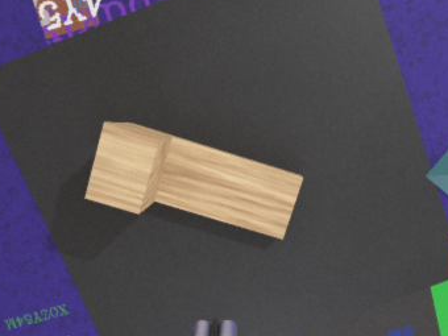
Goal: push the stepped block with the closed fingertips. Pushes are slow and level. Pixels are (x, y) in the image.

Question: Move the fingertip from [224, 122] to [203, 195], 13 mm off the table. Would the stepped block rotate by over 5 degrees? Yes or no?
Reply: Yes
